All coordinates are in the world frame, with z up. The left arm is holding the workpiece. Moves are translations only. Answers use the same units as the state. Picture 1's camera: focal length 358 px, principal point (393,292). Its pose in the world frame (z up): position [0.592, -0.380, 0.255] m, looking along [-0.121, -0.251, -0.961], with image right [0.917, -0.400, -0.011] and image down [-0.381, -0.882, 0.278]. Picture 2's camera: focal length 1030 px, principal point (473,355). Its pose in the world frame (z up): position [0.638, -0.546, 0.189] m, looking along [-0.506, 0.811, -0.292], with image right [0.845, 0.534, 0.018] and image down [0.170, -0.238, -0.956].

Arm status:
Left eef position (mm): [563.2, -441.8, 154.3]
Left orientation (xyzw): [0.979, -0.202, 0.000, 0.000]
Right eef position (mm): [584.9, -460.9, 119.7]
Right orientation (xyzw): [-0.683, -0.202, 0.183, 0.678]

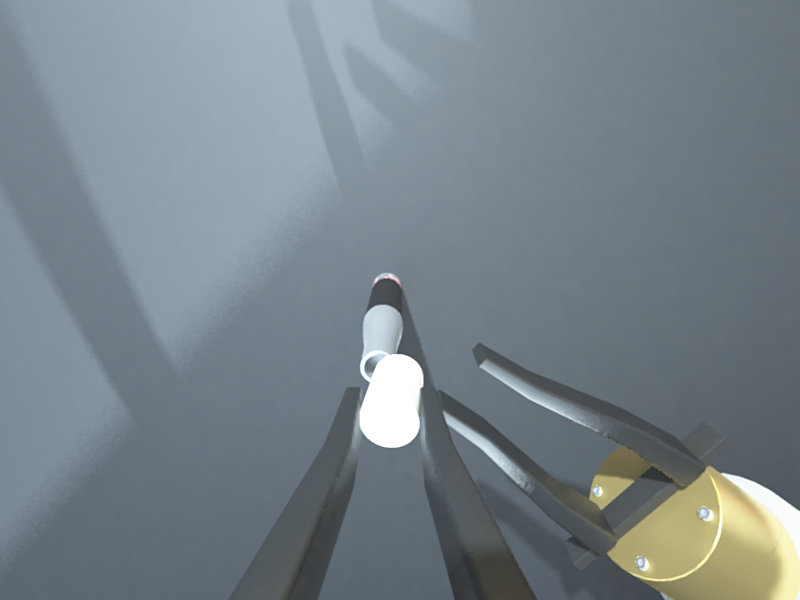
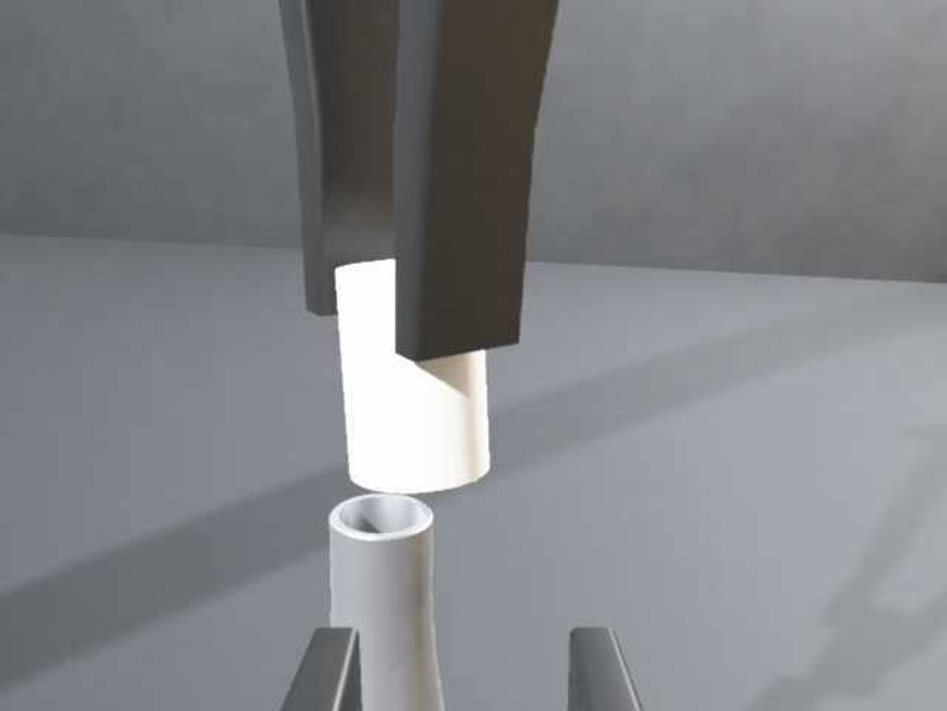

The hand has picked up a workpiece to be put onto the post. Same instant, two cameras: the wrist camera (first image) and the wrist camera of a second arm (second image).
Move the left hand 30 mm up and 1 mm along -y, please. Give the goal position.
[563.2, -442.8, 184.3]
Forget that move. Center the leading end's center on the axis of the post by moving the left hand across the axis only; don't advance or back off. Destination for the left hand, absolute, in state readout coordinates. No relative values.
[555.1, -439.8, 154.3]
